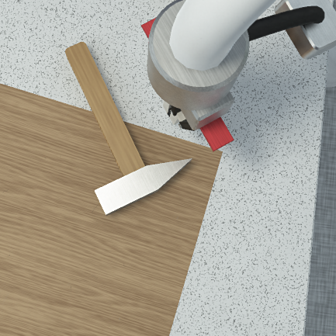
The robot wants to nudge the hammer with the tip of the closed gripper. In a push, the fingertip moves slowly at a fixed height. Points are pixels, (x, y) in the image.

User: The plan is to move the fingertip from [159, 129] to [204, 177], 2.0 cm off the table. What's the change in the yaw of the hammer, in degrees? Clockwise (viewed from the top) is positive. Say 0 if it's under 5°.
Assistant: 26
